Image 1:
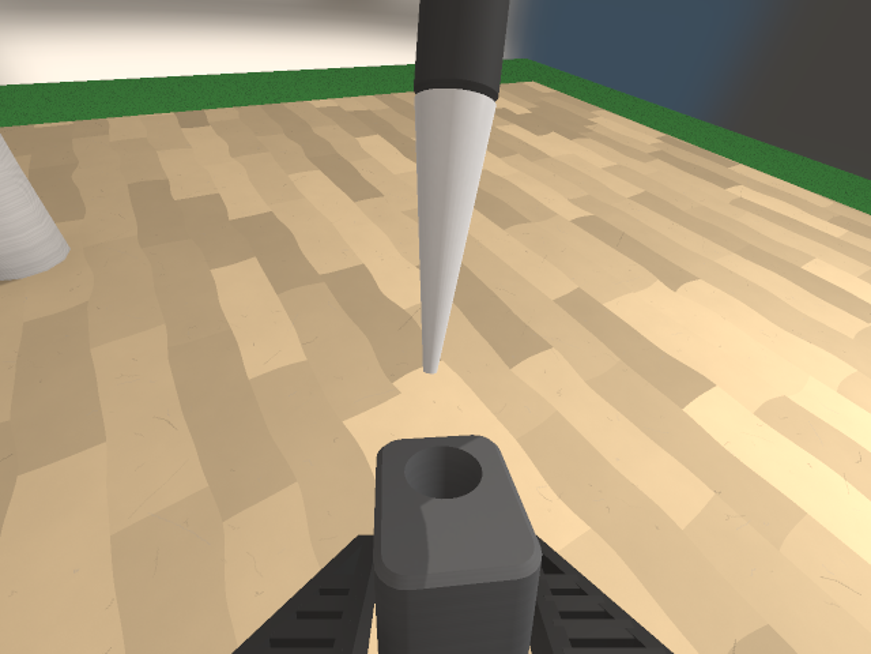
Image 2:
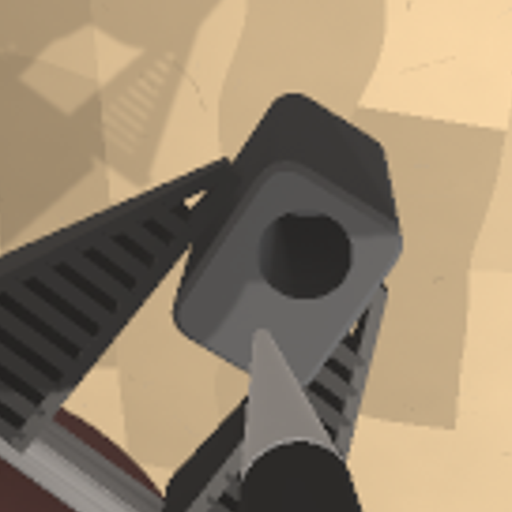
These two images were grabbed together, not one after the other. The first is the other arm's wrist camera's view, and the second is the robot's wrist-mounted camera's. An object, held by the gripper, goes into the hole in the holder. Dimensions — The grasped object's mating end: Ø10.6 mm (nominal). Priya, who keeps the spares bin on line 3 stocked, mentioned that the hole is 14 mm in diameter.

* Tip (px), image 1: (430, 371)
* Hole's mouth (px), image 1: (443, 470)
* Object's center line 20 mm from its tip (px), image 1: (442, 234)
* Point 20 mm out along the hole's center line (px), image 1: (445, 369)
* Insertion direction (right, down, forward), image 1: [-0.01, 0.94, 0.34]
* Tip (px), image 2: (261, 336)
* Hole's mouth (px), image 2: (304, 255)
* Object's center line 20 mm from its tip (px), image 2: (277, 409)
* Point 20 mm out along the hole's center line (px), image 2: (302, 312)
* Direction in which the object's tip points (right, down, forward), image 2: [-0.15, -0.18, 0.97]
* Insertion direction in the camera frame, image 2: [-0.01, -0.22, 0.98]
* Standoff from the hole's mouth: 22 mm
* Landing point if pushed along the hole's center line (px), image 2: (269, 270)
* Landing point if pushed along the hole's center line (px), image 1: (429, 490)
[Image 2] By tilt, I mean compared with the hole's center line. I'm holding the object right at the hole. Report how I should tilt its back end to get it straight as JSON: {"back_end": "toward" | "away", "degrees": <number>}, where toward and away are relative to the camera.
{"back_end": "away", "degrees": 2.9}
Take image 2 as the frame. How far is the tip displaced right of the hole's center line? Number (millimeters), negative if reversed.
-5
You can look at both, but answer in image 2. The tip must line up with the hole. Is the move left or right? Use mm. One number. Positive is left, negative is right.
-5
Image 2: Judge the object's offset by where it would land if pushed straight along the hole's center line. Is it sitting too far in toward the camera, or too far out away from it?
Too far out away from it
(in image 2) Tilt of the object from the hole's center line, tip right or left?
Left
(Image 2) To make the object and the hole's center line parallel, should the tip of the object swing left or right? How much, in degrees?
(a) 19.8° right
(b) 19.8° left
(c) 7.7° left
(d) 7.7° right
d
